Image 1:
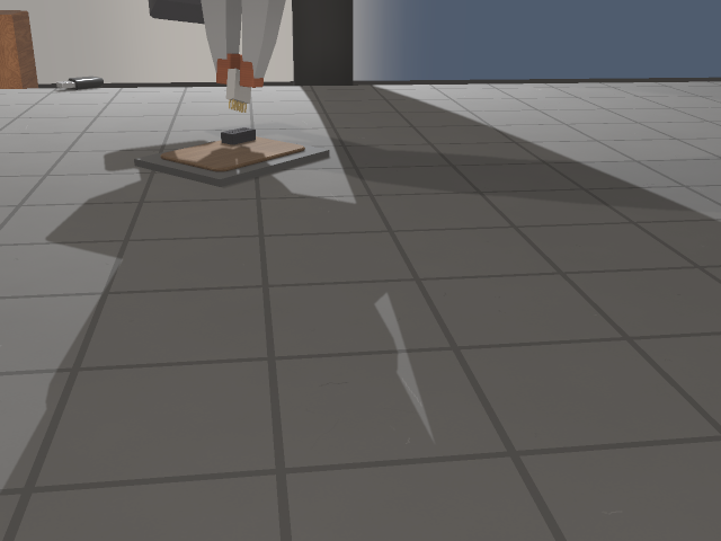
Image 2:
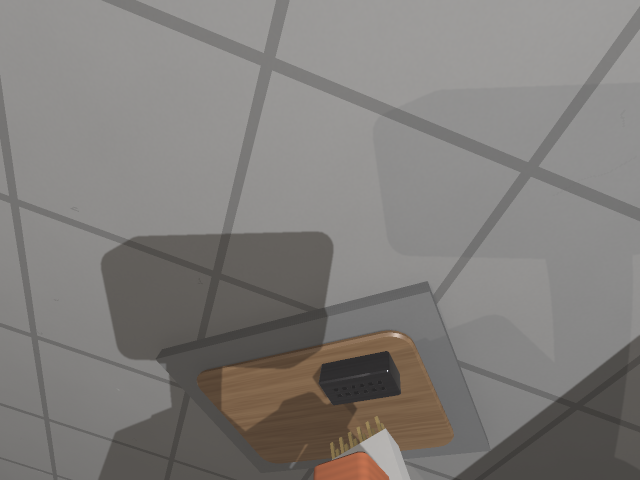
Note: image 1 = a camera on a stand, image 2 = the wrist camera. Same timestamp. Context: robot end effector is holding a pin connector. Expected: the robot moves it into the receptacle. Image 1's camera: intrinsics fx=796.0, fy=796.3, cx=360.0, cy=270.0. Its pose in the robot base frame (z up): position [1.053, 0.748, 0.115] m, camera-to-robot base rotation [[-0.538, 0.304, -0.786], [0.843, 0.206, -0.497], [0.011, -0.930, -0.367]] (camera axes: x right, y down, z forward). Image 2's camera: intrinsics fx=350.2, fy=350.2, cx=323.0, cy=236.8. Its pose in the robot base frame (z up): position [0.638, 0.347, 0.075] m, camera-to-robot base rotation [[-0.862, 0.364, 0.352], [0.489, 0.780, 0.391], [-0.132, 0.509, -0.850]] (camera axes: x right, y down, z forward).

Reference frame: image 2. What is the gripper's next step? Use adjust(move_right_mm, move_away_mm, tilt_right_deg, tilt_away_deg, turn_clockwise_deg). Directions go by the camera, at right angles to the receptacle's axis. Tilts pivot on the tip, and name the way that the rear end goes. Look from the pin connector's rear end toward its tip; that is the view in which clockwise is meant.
adjust(0.0, 0.0, -13, 16, 8)
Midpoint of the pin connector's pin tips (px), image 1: x=237, y=110
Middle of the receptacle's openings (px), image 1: x=238, y=130
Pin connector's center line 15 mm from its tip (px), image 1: x=239, y=86
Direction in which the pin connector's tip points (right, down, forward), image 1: [-0.08, 1.00, 0.03]
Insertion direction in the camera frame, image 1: [-0.01, 0.93, 0.37]
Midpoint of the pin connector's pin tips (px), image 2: x=356, y=434
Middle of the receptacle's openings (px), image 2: x=359, y=389
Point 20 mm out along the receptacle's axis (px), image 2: x=355, y=467
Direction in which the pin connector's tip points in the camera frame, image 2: [-0.09, -0.26, 0.96]
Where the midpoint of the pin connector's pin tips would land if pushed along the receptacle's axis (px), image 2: x=359, y=389
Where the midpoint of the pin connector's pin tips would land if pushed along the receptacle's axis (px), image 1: x=238, y=130
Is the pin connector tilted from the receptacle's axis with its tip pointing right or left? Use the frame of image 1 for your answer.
Left
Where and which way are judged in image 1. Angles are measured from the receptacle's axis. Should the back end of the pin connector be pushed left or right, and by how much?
Left, 7°
